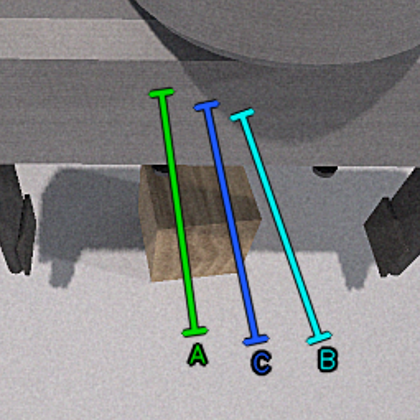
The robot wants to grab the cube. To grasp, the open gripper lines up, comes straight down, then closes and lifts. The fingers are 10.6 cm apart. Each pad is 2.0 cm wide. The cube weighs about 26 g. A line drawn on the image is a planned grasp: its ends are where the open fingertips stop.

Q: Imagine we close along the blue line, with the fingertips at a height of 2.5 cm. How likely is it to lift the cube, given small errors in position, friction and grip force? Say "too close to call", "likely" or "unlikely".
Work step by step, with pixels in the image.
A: Open fingertips: [206, 105] and [255, 340]
Way in: clear.
The fingers overlap it by 1.1 cm from their tips.
Width at the pads: 3.5 cm
Once gripped, the pads press on it head-on.
Weight: about 26 g
Center of mass: [192, 214], 1.2 cm horizontally from the middle of where it's gripped
The pads can hold that.
Answer: likely
